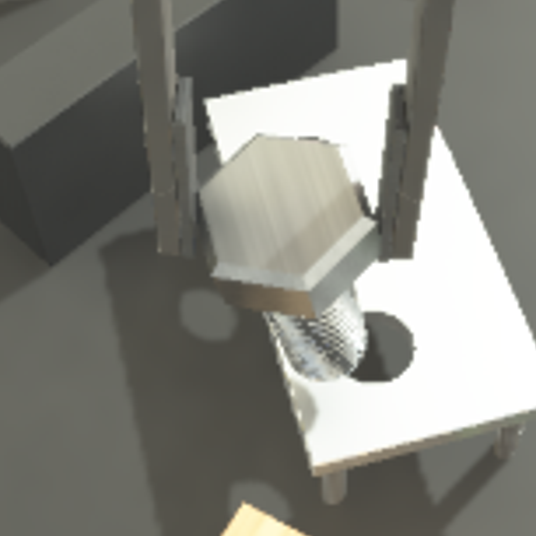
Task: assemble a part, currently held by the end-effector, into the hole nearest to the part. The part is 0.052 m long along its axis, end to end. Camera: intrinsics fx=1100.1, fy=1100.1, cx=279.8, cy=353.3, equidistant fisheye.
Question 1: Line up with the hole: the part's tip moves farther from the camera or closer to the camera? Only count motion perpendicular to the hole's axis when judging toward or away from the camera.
farther
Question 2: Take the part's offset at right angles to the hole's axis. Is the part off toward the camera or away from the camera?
toward the camera
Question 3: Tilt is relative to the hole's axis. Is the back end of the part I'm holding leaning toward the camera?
Yes.
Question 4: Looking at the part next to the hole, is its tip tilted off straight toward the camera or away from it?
Its tip is tilted off away from the camera.
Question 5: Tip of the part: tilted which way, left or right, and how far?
7.0° to the right
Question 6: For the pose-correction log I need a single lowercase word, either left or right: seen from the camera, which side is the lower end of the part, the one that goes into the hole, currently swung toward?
right
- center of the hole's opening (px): [372, 346]
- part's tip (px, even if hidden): [325, 344]
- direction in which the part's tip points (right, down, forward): [0.17, 0.38, 0.91]
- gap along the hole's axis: 8.7 mm
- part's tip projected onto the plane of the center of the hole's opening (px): [326, 367]
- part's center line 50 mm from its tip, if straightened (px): [325, 170]
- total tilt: 10.7°
